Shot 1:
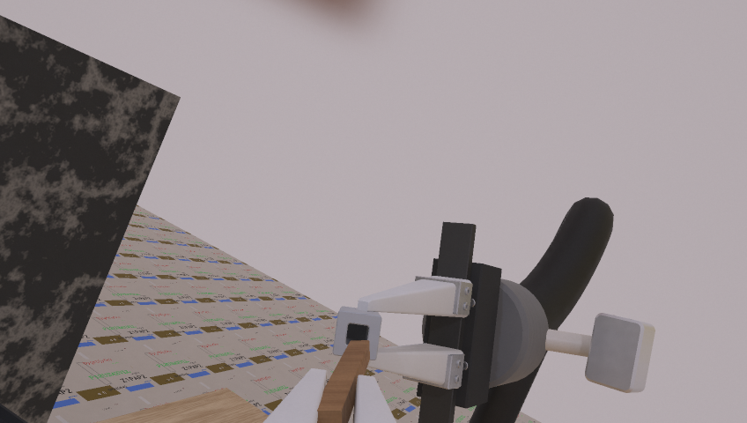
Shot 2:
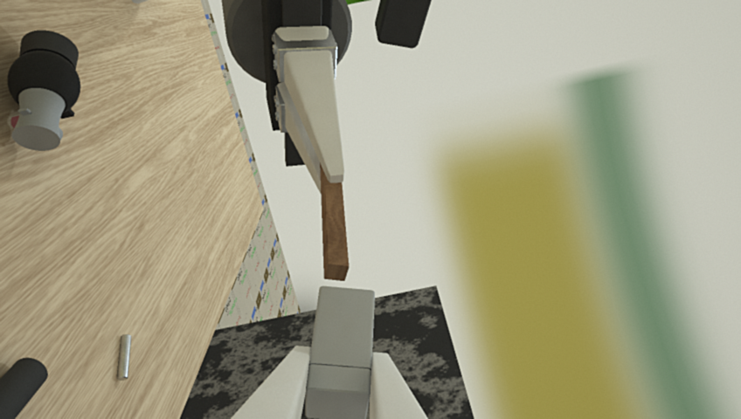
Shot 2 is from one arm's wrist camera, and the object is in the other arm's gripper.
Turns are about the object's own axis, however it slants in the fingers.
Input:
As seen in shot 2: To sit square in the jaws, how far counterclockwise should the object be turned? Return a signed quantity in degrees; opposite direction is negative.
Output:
+10
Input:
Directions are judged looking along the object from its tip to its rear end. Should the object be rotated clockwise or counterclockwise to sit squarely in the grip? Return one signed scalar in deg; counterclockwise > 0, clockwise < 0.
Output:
+10
